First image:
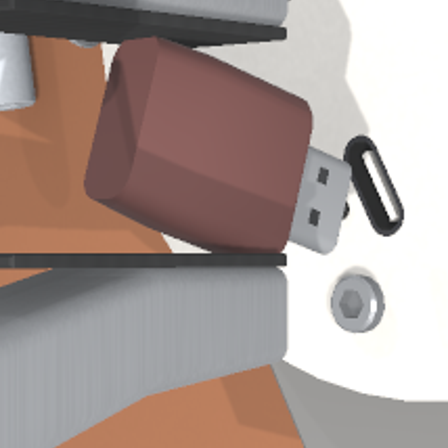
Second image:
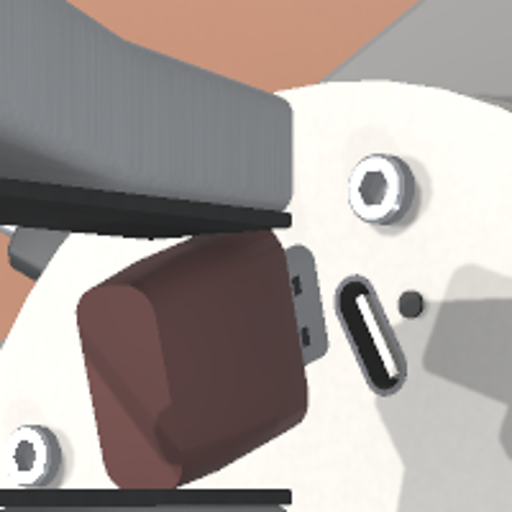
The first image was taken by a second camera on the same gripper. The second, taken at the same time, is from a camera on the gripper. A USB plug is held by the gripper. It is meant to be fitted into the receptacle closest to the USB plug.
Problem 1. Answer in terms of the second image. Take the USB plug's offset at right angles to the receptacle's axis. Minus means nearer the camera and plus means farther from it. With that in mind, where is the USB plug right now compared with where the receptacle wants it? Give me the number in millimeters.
+1.1 mm
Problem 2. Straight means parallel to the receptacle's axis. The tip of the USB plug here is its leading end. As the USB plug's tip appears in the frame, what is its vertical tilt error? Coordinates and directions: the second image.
Tip tilted up
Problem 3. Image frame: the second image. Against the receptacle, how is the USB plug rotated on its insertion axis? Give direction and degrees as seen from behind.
Clockwise 28.7°
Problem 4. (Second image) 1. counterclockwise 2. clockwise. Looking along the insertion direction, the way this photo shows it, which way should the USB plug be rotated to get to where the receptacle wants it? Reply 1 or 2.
1
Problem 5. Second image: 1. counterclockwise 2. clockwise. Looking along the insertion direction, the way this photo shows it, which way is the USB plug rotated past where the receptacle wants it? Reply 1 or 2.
2
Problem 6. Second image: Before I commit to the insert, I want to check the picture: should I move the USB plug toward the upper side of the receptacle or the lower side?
Move it toward the lower side in the picture.
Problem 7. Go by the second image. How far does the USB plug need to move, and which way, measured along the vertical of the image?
2.0 mm toward the bottom
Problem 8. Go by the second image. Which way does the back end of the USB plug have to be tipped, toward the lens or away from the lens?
Away from the lens
